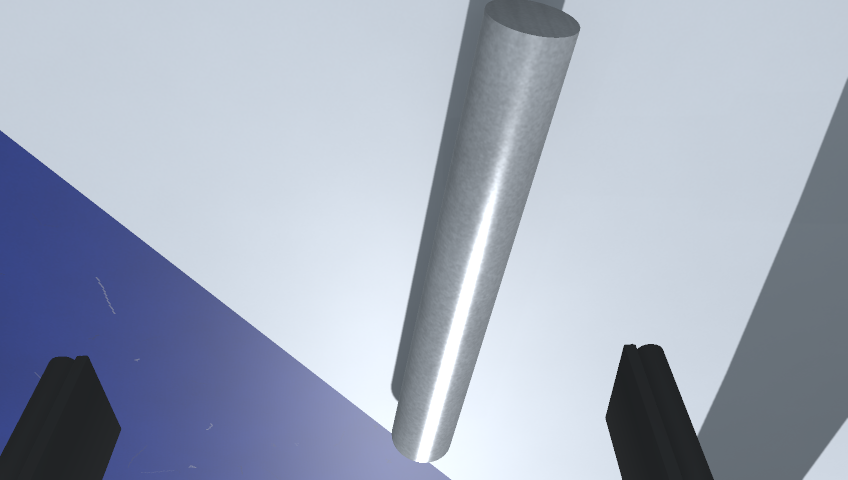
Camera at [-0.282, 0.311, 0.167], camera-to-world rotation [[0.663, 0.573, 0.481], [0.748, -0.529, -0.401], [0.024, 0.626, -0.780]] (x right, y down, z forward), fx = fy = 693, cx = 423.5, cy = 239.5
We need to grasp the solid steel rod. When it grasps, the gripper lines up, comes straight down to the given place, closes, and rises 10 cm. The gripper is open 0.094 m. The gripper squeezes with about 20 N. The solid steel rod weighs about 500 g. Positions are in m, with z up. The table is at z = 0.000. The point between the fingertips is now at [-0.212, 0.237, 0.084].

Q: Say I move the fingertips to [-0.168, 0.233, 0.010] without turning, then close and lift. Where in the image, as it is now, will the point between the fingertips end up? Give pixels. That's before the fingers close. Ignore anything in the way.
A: [468, 268]

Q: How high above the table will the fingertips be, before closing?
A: 0.010 m

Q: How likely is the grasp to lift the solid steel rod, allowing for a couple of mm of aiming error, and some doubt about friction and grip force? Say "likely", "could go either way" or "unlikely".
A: could go either way

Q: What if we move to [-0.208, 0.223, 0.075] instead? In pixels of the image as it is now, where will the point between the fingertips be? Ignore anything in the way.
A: [332, 390]

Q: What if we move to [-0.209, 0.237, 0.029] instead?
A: [381, 221]

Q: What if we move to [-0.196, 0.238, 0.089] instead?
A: [425, 447]

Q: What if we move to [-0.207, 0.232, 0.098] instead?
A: [363, 475]

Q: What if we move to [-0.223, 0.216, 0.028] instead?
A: [283, 228]
